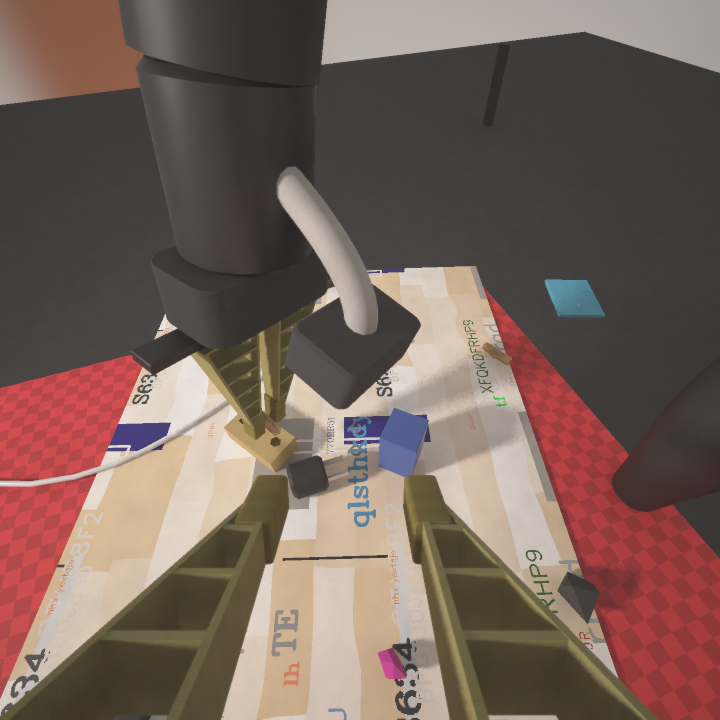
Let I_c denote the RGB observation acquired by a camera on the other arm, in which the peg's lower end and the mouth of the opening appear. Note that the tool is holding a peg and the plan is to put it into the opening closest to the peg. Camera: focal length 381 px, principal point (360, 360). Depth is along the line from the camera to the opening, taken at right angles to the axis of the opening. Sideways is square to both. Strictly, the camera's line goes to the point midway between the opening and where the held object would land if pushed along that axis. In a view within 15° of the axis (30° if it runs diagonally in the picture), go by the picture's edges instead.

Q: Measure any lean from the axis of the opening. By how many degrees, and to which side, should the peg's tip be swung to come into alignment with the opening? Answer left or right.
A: 11 degrees, left
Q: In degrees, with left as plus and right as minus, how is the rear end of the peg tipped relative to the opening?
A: +11°
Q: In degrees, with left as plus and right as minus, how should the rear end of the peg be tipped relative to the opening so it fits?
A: -11°
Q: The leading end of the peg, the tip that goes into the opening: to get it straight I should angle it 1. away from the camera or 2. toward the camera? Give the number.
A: 2
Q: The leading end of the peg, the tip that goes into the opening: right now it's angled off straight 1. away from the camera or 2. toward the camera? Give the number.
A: 1
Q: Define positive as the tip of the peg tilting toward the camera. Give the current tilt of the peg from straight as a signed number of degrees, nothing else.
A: -6
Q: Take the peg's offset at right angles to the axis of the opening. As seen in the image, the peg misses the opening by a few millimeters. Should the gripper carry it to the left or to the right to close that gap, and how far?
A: To the left, 3.2 mm
